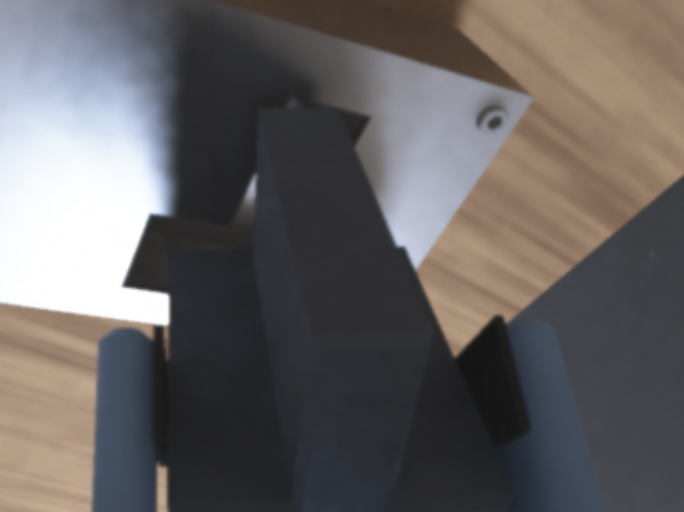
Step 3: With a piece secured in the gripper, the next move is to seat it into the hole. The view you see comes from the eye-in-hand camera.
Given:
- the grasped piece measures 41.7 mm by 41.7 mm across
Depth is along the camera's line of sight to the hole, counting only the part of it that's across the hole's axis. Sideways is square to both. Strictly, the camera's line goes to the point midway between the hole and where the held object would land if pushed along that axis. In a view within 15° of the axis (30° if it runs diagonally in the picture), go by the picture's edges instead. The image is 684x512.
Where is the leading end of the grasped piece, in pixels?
(287, 215)
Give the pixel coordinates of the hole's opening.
(275, 214)
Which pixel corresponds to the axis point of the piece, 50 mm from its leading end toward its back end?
(344, 454)
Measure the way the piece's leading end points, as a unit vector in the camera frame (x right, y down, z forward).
[-0.02, -0.58, 0.81]
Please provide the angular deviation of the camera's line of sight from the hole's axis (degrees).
41 degrees
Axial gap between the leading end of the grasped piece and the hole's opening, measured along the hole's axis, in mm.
3.5 mm
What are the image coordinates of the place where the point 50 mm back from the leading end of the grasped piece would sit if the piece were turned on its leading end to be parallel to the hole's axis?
(399, 466)
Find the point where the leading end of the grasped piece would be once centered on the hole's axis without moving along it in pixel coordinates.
(280, 226)
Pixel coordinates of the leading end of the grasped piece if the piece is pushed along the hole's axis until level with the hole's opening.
(282, 204)
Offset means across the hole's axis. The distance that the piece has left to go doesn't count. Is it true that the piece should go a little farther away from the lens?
Yes
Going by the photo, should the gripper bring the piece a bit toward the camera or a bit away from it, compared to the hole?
A bit away from the camera, 1.7 mm.
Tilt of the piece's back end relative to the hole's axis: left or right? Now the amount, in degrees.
left, 6 degrees
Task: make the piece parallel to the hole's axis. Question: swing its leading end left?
yes
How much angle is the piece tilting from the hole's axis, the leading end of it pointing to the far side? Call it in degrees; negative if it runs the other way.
7
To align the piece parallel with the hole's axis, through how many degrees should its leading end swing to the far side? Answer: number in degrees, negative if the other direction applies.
-7
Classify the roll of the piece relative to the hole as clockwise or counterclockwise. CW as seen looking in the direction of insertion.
counterclockwise
